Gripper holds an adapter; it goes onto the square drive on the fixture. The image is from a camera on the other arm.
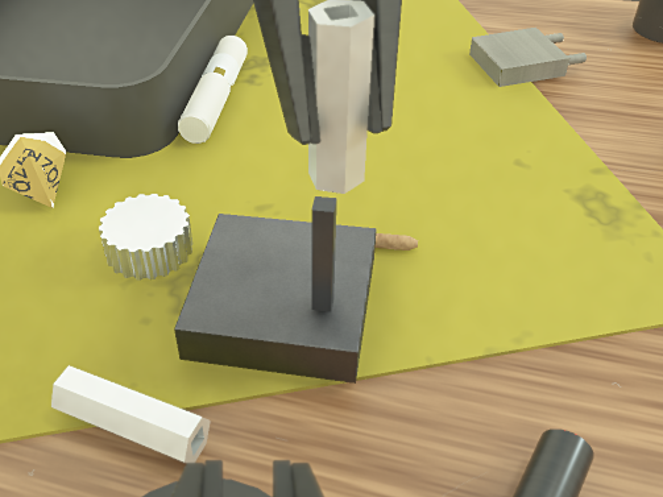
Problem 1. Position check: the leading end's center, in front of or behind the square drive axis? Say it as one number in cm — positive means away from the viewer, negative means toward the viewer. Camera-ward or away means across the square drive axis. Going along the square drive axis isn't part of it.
-0.1

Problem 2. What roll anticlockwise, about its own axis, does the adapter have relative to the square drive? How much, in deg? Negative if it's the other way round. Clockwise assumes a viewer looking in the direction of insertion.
+24.5

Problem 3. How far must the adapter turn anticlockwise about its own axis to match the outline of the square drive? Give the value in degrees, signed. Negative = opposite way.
-24.5

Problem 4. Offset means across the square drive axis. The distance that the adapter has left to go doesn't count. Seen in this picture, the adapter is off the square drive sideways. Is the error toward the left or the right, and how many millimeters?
Toward the right, 3 mm

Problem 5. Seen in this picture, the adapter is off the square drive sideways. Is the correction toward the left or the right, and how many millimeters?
Toward the left, 3 mm

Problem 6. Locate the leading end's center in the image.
(336, 177)

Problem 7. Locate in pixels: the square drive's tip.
(324, 204)

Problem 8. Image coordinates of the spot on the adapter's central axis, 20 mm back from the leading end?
(337, 114)

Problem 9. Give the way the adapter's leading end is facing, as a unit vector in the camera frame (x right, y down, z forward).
[0.06, 0.72, 0.69]

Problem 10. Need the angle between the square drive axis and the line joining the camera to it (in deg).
51.5

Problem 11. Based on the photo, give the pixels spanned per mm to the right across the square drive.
3.6

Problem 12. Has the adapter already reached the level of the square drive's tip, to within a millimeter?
no

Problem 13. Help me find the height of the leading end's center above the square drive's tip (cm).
0.9

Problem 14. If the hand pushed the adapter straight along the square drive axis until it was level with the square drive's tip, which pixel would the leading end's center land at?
(335, 205)

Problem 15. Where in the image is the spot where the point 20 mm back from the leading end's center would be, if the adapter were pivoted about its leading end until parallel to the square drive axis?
(337, 114)

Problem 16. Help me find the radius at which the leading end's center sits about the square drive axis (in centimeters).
0.3
